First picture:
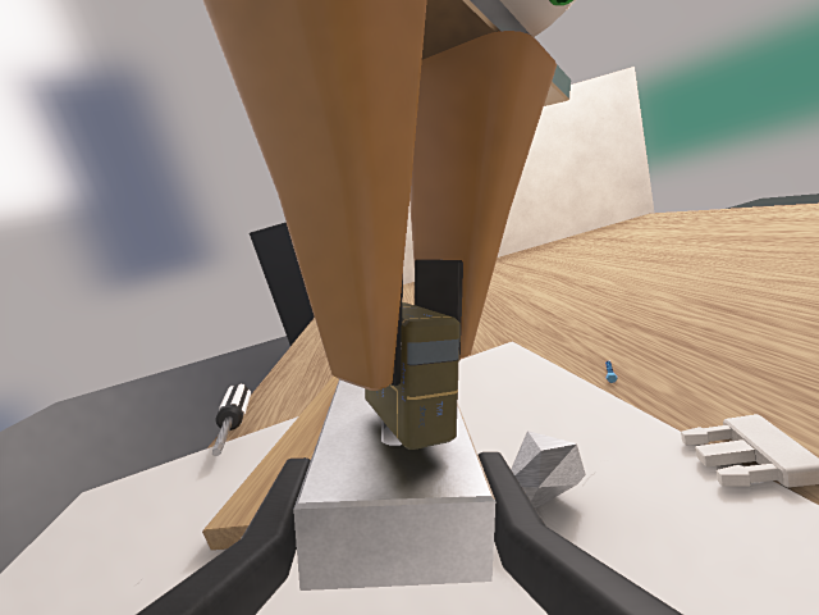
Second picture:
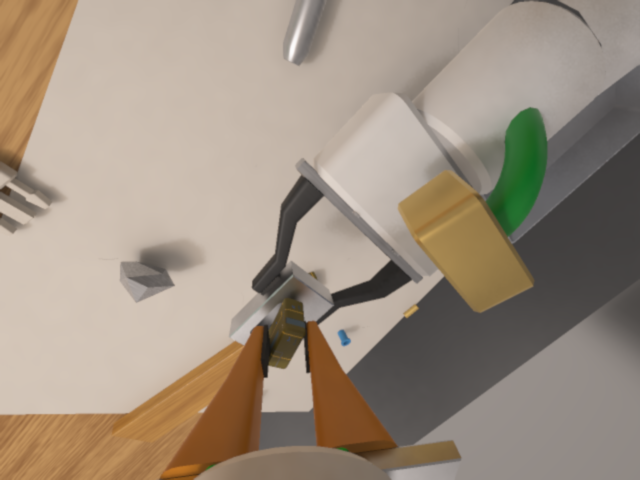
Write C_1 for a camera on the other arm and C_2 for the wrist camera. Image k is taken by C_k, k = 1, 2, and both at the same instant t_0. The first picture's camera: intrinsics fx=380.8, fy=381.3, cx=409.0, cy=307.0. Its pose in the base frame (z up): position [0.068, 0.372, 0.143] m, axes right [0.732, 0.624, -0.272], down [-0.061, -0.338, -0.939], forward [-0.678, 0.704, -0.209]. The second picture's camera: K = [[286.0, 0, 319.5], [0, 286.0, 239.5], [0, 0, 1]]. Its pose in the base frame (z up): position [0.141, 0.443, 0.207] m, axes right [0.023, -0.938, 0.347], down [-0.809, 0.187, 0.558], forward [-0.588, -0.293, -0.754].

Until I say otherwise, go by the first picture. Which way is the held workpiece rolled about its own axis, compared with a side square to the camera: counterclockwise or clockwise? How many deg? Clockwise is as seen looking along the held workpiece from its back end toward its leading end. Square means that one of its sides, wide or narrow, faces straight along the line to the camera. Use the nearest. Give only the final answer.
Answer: Counterclockwise, 23.1°

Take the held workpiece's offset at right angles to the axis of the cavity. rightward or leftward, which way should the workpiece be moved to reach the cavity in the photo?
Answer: rightward

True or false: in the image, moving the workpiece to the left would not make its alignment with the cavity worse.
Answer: False

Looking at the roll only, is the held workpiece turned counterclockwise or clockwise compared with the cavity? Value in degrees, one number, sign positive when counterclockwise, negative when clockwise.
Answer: 20.6

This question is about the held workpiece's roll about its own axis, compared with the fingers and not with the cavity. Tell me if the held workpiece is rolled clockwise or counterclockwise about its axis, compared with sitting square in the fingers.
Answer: Clockwise

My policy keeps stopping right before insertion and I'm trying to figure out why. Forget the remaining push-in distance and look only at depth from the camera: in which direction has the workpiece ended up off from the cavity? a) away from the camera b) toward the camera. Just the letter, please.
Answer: b

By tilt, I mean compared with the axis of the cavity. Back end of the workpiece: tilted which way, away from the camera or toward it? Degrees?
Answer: Away from the camera, 3.7°

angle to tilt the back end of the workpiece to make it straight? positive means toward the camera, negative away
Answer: +3.7°
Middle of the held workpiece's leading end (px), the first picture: [405, 419]
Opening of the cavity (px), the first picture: [408, 412]
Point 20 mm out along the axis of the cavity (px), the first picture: [408, 333]
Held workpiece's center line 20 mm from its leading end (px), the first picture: [406, 329]
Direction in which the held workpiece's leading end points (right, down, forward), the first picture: [-0.01, 0.99, 0.14]
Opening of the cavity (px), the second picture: [273, 322]
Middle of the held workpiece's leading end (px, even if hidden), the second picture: [285, 316]
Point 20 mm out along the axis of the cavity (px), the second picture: [273, 348]
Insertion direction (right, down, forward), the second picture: [-0.16, -0.42, 0.89]
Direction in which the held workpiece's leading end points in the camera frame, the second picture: [-0.10, -0.45, 0.89]
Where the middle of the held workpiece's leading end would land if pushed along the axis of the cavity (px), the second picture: [285, 313]
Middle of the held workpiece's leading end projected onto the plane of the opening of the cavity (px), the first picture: [405, 432]

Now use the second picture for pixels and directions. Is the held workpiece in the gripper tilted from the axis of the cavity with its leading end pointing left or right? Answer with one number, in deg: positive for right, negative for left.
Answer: 3.5

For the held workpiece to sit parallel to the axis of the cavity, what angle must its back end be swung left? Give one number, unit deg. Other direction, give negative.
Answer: -3.5

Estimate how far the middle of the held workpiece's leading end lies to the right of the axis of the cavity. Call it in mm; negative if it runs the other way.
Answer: 7.3

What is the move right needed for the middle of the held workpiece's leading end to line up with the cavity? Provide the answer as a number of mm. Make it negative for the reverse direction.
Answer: -7.3
